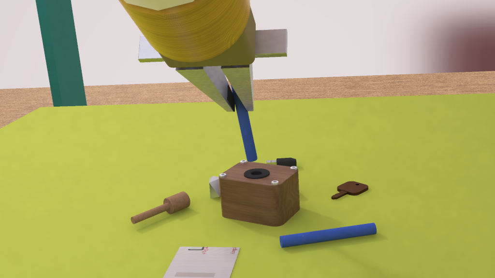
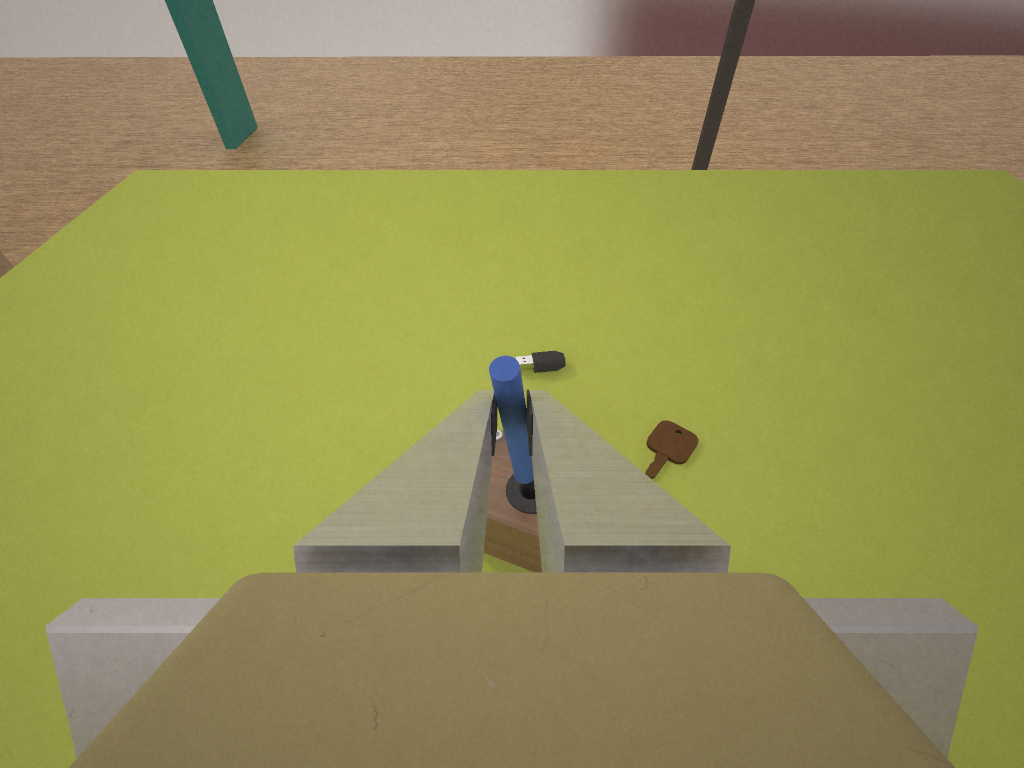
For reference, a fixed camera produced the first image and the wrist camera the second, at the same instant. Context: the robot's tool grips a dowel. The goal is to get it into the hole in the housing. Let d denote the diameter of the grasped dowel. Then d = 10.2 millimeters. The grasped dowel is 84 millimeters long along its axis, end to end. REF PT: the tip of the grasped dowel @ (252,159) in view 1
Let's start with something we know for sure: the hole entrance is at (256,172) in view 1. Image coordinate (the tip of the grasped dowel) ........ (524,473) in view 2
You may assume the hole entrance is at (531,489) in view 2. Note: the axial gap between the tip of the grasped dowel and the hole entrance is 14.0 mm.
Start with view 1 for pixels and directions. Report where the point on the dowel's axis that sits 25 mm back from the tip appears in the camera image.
(247,135)
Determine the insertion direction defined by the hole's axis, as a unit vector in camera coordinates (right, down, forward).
[0.07, 0.95, 0.30]
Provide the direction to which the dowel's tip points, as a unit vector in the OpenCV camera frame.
[0.19, 0.88, 0.43]
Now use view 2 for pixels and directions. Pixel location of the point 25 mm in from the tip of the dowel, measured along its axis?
(520,449)
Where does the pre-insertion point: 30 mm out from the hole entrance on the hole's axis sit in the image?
(533,452)
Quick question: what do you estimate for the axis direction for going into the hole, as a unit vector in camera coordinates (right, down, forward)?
[0.00, 0.69, 0.73]
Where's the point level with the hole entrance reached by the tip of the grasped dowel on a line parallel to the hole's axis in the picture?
(524,489)
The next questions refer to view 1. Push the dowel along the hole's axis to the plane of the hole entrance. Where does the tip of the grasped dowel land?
(253,172)
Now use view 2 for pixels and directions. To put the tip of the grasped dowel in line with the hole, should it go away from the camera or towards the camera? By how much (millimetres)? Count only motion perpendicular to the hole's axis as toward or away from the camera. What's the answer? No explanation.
0.4 mm away
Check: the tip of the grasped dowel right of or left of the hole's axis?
left
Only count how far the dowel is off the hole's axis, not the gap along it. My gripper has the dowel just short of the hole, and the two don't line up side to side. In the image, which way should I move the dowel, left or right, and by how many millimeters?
Right, 3.3 mm
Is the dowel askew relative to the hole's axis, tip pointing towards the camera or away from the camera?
away
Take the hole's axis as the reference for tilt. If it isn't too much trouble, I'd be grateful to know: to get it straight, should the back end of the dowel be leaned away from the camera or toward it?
Away
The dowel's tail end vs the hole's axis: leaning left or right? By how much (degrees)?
5° left
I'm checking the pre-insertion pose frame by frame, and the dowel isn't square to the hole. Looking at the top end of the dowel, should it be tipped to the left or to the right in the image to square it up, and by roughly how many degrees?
To the right, about 5°
